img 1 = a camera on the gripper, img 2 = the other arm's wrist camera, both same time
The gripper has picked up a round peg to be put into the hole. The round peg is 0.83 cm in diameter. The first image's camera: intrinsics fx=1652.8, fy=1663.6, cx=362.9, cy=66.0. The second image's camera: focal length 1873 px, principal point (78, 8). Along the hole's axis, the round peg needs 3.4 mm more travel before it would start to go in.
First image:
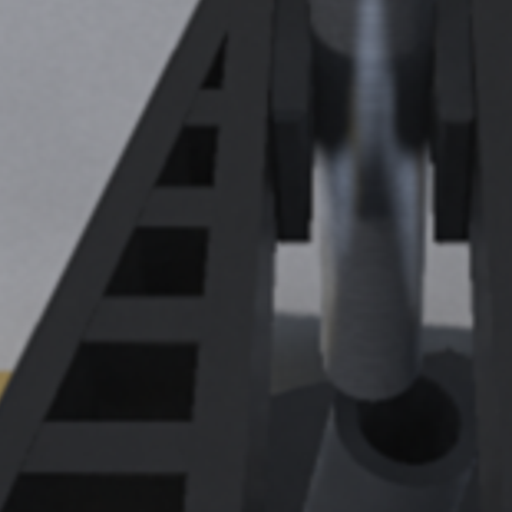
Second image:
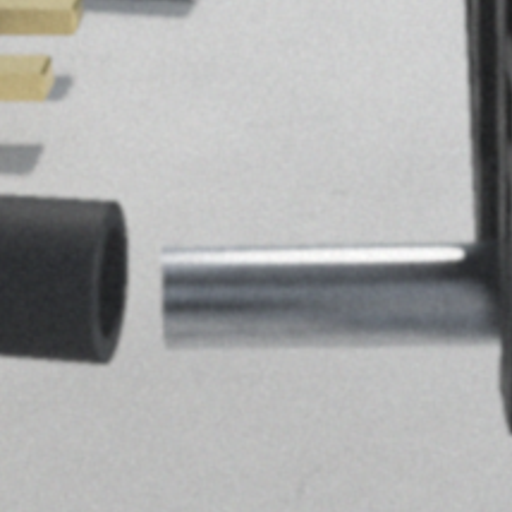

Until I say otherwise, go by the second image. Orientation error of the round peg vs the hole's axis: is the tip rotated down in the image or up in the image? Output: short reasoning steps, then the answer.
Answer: Tip at (164, 298)
20 mm back along its center line: (412, 294)
If it were straight, that would be at (413, 315)
The difference has a component of 21.2 px up in the image
At about 12.77 px/mm, that's 21.2 / 12.77 = 1.7 mm
Its rear end leans asin(1.7 / 20) = 5° that way, so its tip points down in the image
So: down
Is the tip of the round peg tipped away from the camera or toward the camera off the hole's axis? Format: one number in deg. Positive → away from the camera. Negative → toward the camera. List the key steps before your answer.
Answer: If it were straight, the round peg would be seen about 79° from end-on
It's seen about 87° from end-on
Its rear end leans 87 - 79 = 8° away from the camera, so its tip points toward the camera
So: -8
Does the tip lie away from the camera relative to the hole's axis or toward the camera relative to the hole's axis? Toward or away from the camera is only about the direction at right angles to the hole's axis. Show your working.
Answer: The second image: tip at (164, 298), hole at (111, 282)
The first image: tip at (372, 357), hole at (409, 417)
Let g be the gap along the axis, d the offset away from the second image's camera, and s the offset downward in the second image
s ≈ 1.0 mm
In the second image it looks 4.4 mm out along the axis: 0.97 g + 0.22 d = 4.4
In the first image it looks -4.5 mm across the axis (right is positive): -0.97 d + 0.24 s = -4.5
Solving: g = 3.4 mm, d = 4.9 mm
So: away
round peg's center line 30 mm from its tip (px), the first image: (372, 112)
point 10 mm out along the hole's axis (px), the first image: (431, 349)
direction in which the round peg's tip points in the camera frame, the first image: [0.00, 0.70, 0.71]
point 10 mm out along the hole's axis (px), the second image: (235, 291)
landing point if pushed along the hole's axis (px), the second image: (123, 295)
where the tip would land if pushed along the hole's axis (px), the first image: (366, 379)
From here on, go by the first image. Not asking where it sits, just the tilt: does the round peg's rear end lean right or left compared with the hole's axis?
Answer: left
